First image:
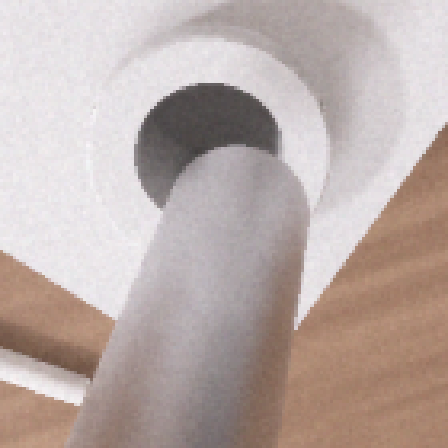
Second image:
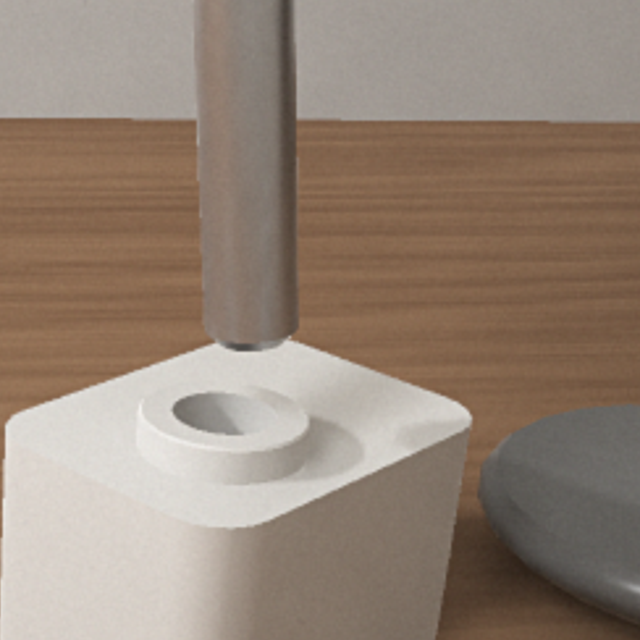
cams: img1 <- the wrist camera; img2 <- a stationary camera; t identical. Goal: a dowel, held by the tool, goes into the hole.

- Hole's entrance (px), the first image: (209, 155)
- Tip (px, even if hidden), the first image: (241, 207)
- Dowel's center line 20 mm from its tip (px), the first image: (218, 287)
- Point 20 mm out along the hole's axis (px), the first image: (210, 223)
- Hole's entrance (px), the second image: (224, 413)
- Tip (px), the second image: (251, 340)
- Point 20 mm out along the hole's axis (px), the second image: (236, 285)
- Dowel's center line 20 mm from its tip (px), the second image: (248, 204)
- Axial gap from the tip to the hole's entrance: 12.4 mm
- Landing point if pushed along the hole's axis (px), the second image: (243, 418)
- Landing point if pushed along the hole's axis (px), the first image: (238, 166)

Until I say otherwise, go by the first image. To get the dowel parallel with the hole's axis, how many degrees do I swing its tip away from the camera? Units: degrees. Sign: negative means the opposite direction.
-0.6

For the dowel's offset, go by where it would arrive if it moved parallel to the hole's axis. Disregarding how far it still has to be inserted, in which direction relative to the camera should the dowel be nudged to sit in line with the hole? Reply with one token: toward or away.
toward

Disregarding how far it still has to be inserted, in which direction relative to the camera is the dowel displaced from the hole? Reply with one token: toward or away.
away

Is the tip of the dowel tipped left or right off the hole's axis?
Right

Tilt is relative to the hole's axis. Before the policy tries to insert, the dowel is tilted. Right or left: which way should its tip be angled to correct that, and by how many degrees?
Left, 6.8 degrees

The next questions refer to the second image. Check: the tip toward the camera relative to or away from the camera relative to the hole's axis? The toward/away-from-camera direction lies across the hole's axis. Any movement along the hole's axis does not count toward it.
Toward

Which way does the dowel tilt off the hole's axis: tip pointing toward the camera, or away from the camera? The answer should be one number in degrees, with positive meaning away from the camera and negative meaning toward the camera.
-0.8
